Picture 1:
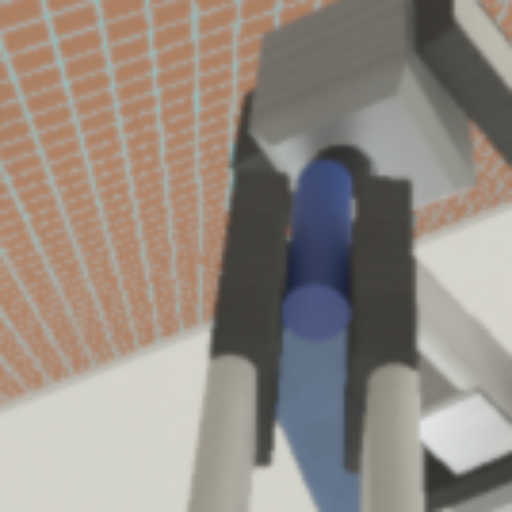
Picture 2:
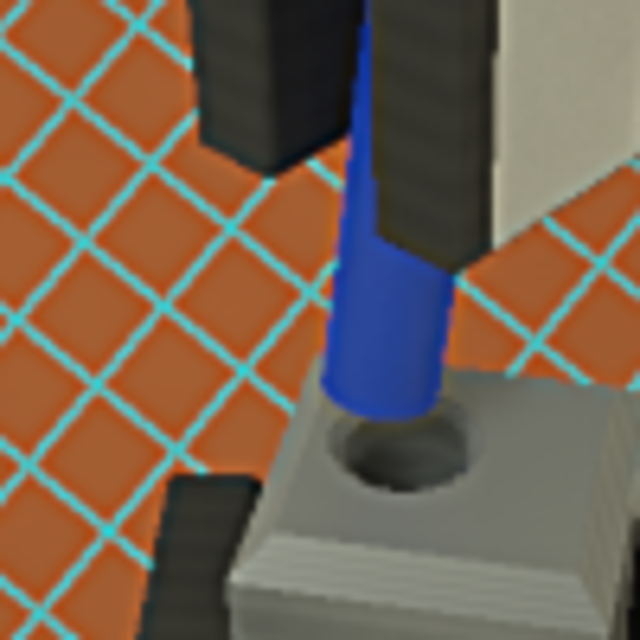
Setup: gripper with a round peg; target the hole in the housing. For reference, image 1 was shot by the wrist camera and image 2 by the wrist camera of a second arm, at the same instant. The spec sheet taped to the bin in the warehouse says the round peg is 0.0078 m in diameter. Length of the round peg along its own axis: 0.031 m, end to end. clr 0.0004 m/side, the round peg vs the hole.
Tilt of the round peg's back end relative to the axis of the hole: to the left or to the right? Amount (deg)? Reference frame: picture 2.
8 degrees right
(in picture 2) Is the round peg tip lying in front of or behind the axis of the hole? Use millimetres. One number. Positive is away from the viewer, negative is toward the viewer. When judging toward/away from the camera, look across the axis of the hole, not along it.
1.6
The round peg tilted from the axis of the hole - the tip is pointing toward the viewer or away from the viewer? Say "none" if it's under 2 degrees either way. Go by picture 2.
Toward
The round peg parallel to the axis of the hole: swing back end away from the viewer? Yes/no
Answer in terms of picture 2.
No
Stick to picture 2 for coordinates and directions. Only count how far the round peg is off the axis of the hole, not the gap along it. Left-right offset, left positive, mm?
1.7 mm
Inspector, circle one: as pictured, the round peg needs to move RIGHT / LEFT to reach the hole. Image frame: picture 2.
Right
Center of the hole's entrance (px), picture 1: (341,172)
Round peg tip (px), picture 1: (323,185)
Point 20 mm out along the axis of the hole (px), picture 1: (337,271)
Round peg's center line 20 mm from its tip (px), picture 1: (318,261)
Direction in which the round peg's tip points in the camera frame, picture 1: [0.05, -0.48, 0.88]
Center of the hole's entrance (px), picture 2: (406,440)
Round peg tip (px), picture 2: (380,388)
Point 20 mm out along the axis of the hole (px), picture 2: (404,182)
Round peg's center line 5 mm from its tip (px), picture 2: (389,321)
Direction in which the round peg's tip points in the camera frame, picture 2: [-0.14, 0.83, 0.54]
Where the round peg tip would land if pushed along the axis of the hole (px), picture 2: (380,425)
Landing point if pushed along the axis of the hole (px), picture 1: (324,171)
